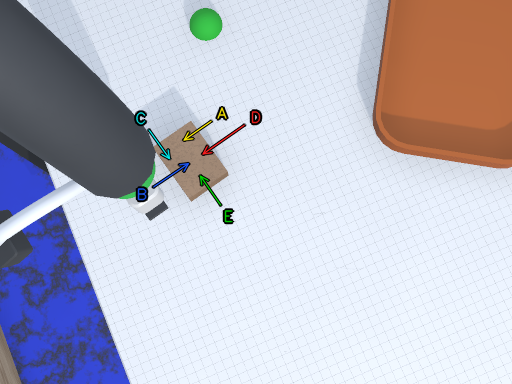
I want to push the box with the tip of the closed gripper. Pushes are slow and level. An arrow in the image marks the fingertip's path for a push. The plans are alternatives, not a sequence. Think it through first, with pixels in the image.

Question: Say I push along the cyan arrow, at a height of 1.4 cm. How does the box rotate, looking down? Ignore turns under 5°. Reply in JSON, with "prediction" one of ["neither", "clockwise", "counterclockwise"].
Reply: Center of mass: [191, 161]
Path: [149, 129] to [169, 158]
Looking along the push, its line passes 1.8 cm right of the center of mass.
Pushing on the right turns it counterclockwise.
Answer: {"prediction": "counterclockwise"}

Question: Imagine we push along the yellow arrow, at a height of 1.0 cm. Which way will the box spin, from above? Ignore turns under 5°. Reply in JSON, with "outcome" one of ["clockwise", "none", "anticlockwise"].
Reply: Center of mass: [191, 161]
Path: [211, 121] to [184, 139]
Looking along the push, its line passes 2.5 cm right of the center of mass.
Pushing on the right turns it counterclockwise.
Answer: {"outcome": "anticlockwise"}
